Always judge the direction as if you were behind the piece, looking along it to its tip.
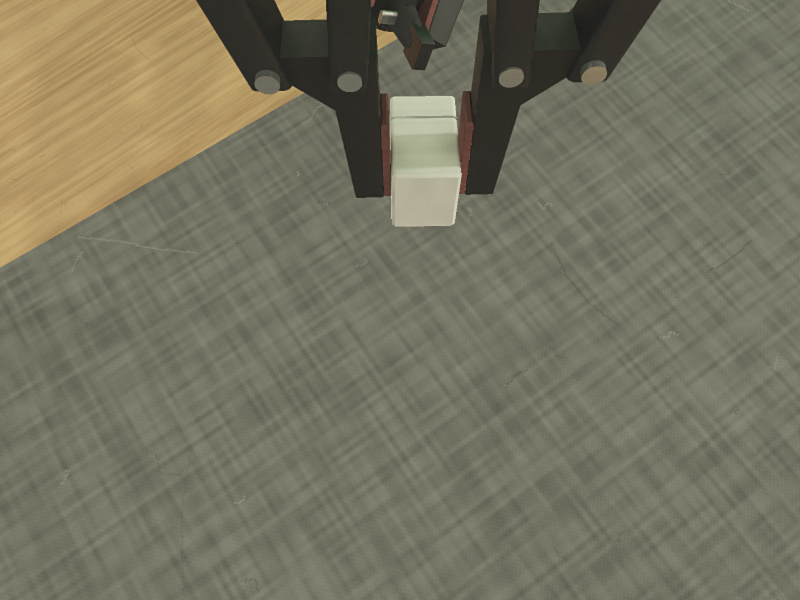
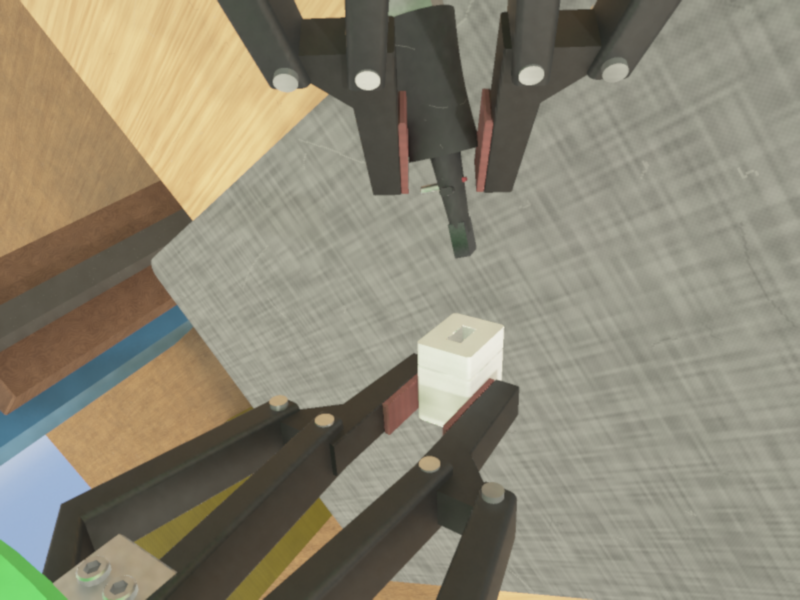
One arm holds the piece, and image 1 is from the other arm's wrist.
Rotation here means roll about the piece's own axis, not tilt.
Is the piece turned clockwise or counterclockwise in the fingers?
clockwise
